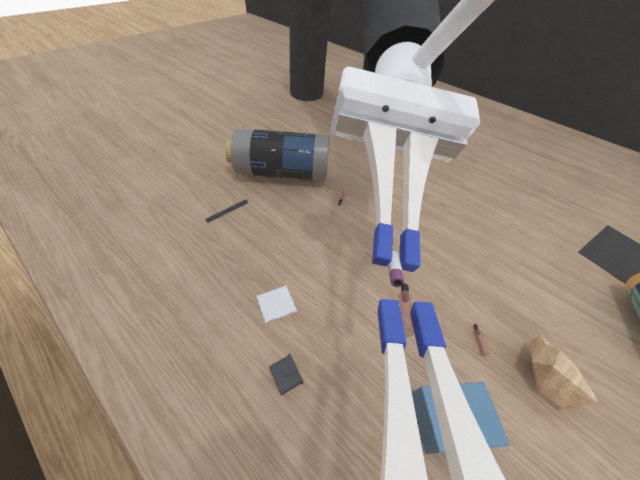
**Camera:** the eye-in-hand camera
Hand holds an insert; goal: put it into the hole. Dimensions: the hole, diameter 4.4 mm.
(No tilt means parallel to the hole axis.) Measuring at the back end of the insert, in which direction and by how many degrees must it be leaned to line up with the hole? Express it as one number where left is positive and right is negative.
-7°

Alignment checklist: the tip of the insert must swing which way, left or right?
left

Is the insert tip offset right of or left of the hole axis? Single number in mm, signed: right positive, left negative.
3

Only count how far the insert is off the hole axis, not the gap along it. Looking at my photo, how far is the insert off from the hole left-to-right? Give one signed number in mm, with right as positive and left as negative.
+3 mm

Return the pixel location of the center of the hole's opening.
[397, 283]

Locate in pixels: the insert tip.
[404, 286]

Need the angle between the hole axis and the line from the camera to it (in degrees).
45°

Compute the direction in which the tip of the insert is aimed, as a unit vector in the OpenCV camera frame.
[0.21, -0.58, 0.79]

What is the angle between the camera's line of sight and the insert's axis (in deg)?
44°

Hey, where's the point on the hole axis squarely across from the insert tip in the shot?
[398, 285]

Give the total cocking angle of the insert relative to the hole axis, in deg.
7°
